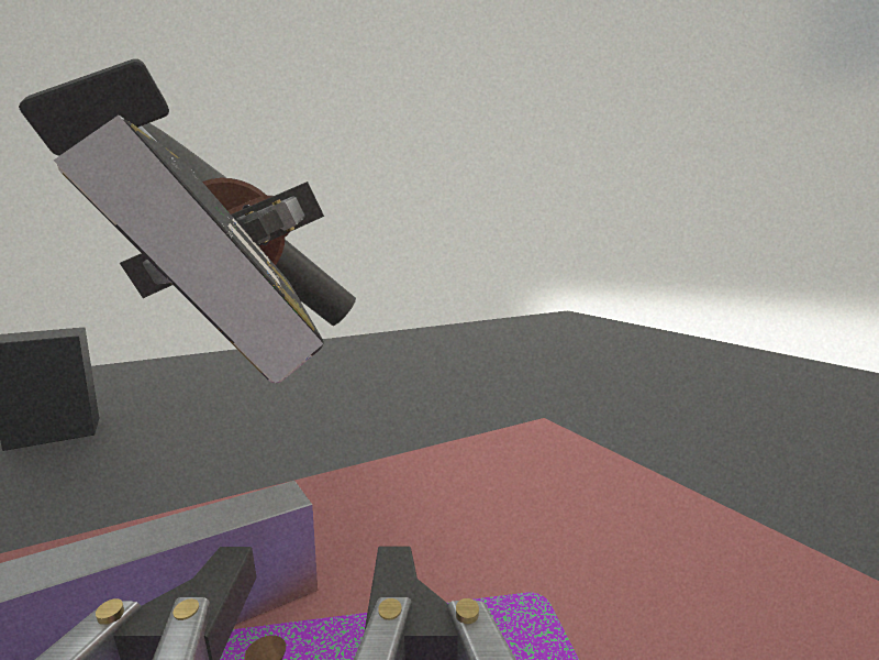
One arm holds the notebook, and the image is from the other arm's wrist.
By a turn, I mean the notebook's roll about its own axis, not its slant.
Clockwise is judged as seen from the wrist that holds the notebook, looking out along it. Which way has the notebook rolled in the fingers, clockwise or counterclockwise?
clockwise
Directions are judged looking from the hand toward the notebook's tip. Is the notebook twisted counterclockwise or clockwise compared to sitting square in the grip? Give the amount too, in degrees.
clockwise, 13 degrees
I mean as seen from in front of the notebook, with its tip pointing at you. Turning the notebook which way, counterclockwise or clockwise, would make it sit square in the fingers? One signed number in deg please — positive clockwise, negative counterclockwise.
13
